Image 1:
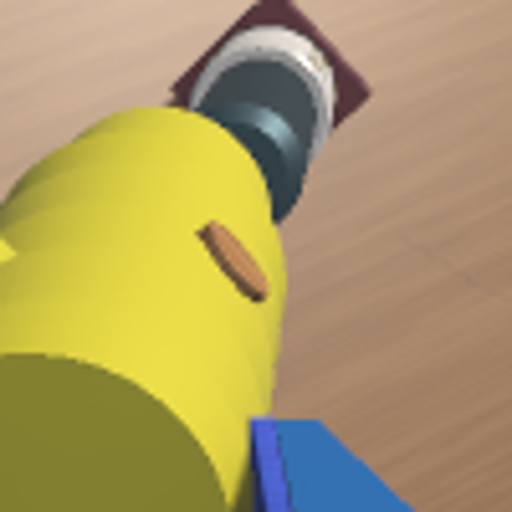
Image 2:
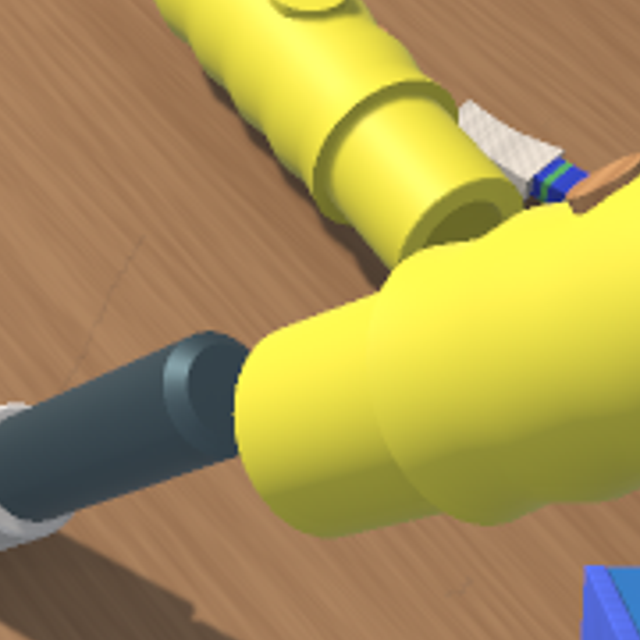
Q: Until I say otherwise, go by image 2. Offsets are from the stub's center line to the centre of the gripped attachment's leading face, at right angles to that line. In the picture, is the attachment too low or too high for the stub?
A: It's too low in the picture.
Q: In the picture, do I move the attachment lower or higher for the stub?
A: Move it higher in the picture.
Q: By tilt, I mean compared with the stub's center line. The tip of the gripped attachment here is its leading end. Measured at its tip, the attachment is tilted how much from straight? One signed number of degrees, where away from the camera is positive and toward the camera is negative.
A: -4°
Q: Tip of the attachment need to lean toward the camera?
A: No
